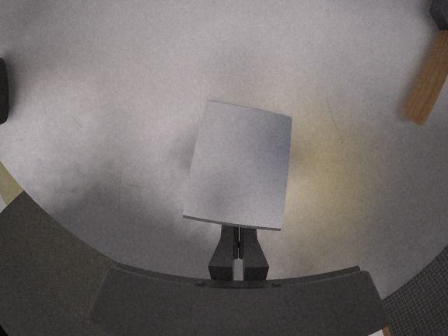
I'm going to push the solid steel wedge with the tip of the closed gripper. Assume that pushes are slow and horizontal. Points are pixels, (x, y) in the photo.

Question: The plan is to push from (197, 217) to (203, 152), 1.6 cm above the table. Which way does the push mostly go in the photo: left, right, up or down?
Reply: up

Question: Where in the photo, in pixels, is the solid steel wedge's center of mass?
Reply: (239, 168)

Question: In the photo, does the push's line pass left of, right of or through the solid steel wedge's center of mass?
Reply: Left of it

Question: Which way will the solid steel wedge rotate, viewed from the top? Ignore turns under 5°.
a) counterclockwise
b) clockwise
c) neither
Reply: b
